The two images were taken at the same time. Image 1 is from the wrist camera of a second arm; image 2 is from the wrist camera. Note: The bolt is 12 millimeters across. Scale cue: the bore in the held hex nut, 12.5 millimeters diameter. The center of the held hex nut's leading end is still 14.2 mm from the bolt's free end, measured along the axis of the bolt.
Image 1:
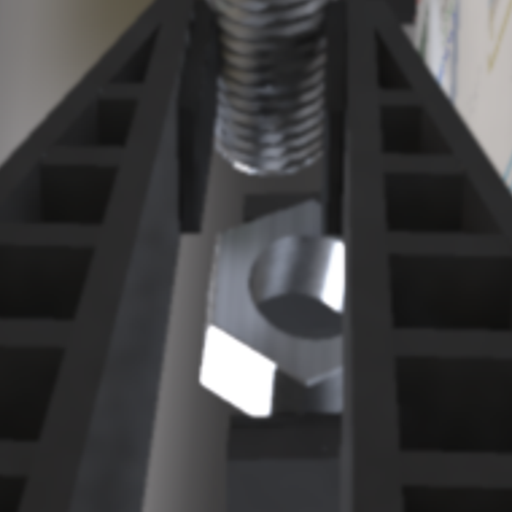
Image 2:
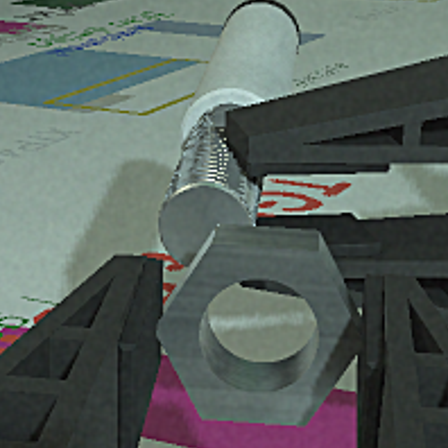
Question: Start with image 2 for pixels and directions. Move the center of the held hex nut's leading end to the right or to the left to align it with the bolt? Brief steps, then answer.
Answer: Leading end at (263, 309), bolt at (205, 228)
Gap along the axis ≈ 14.2 mm
Pushed straight on, it lands at (269, 264)
Its miss has a component of 70.8 px to the right
Scale that way ≈ 8.21 px/mm
Offset = 70.8 / 8.21 = 8.6 mm
Answer: Left
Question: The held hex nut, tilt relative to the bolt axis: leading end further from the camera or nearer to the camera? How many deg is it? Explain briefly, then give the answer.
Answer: If it were straight, the held hex nut would be seen about 23° from end-on
It's seen about 16° from end-on
Its back end leans 23 - 16 = 7° nearer to the camera, so its leading end points further from the camera
Answer: 7° further
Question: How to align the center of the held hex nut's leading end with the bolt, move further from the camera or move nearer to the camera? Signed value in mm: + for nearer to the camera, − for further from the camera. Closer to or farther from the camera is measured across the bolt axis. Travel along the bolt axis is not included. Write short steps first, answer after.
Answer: Image 2: leading end at (263, 309), bolt at (205, 228)
Image 1: leading end at (310, 286), bolt at (272, 129)
Let g be the gap along the axis, d the offset away from image 2's camera, and s the offset to the right in image 2
s ≈ 8.6 mm
In image 2 it looks 6.9 mm out along the axis: 0.35 g + 0.94 d - 0.07 s = 6.9
In image 1 it looks 15.6 mm out along the axis: 0.65 g - 0.08 d + 0.76 s = 15.6
Solving: g = 14.3 mm, d = 2.7 mm
Answer: 2.7
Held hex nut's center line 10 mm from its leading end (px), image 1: (297, 342)
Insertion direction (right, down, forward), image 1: [0.01, -0.73, -0.68]
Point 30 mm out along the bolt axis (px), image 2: (175, 328)
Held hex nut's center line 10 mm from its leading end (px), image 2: (259, 336)
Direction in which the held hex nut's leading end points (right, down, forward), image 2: [0.02, -0.24, 0.97]
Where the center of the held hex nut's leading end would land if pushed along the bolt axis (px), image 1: (311, 197)
